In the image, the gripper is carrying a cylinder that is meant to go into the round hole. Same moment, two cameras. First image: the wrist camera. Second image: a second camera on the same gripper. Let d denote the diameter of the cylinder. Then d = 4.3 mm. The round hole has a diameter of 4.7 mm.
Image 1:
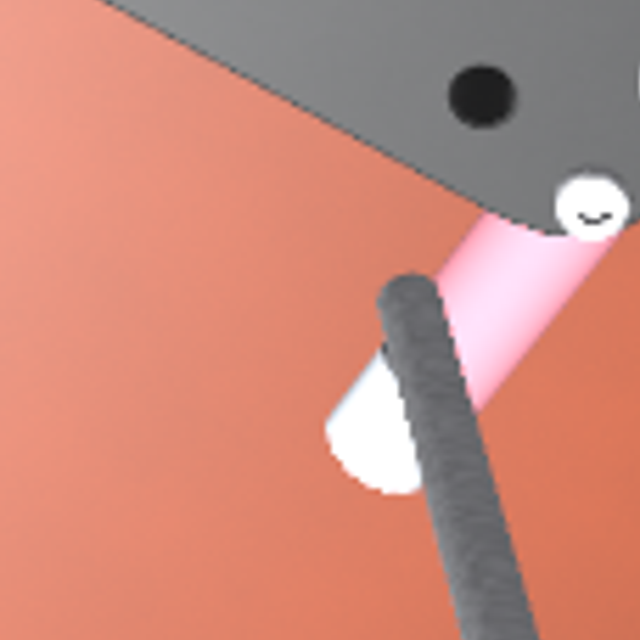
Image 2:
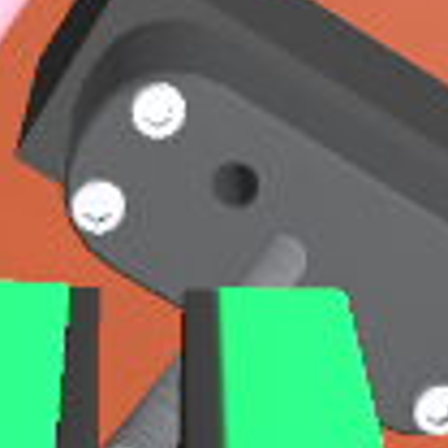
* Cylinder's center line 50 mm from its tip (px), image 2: [165, 417]
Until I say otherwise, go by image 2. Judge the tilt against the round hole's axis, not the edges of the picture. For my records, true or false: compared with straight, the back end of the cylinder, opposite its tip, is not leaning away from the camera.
True
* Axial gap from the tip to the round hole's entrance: 27.2 mm
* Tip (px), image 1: [408, 298]
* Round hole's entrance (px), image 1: [483, 96]
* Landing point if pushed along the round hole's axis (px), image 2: [269, 176]
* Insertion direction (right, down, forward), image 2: [-0.01, -0.31, 0.95]
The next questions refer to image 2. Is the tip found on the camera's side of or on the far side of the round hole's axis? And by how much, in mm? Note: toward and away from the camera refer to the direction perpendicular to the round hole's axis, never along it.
Camera's side, 0.5 mm
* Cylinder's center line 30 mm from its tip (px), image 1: [488, 595]
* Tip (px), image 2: [283, 258]
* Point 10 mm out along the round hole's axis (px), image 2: [237, 214]
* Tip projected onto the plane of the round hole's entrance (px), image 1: [434, 109]
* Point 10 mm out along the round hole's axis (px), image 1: [476, 161]
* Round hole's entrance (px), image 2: [234, 186]
